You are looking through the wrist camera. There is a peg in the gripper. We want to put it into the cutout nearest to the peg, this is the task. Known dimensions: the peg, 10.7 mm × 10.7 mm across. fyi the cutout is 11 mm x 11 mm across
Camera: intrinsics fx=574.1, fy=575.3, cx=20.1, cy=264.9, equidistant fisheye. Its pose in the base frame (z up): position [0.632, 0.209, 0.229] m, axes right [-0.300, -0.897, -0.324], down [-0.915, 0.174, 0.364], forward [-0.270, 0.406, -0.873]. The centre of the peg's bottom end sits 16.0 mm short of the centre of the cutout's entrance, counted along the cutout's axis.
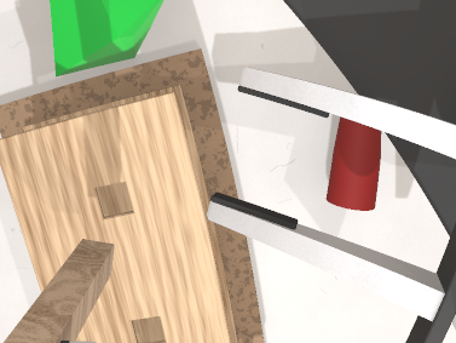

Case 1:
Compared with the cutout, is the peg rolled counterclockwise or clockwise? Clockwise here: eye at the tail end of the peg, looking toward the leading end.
Clockwise
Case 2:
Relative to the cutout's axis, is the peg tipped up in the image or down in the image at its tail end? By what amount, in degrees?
0°
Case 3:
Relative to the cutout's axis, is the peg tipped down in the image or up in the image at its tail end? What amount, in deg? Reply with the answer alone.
0°
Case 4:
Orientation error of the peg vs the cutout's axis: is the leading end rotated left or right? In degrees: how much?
1° right
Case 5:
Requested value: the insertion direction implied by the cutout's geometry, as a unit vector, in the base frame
[0.00, 0.00, -1.00]
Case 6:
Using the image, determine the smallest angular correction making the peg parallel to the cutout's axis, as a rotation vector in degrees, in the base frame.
[1, 0, 0]
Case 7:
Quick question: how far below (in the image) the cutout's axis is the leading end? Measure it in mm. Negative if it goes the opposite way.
15.0
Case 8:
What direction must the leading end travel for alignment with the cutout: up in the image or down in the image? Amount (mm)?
15.0 mm up
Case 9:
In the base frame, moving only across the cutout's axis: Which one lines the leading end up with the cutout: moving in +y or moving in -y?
-y
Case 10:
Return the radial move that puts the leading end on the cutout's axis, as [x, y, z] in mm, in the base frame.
[13.6, -6.6, 0.0]
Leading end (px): (97, 256)
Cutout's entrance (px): (113, 200)
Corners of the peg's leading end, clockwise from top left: (82, 238), (114, 244), (111, 274), (80, 268)
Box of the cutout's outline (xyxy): [94, 182, 133, 218]
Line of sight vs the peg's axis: 25°
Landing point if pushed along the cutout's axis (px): (106, 240)
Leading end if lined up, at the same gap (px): (105, 213)
